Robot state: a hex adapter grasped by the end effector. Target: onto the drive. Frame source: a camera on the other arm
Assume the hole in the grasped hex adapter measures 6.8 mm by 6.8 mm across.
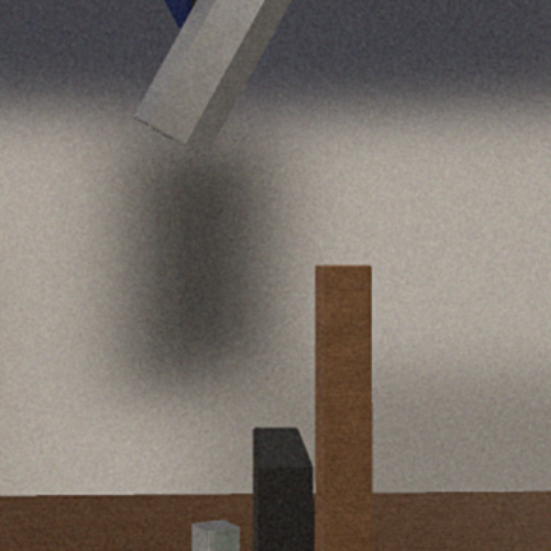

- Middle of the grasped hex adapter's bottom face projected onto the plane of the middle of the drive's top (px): (168, 524)

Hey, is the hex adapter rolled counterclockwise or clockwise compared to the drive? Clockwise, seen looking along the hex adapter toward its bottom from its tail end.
Counterclockwise
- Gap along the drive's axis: 67 mm
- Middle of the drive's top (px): (215, 525)

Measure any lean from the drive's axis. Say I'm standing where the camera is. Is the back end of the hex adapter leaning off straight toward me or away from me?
Toward

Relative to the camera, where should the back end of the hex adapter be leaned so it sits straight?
Away from the camera

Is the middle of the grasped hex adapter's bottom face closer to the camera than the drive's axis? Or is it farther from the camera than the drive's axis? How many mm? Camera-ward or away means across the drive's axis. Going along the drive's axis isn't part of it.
Farther, 1 mm
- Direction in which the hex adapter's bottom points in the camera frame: [-0.48, 0.88, 0.00]
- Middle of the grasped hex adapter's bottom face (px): (169, 137)
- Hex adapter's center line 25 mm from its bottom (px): (237, 12)
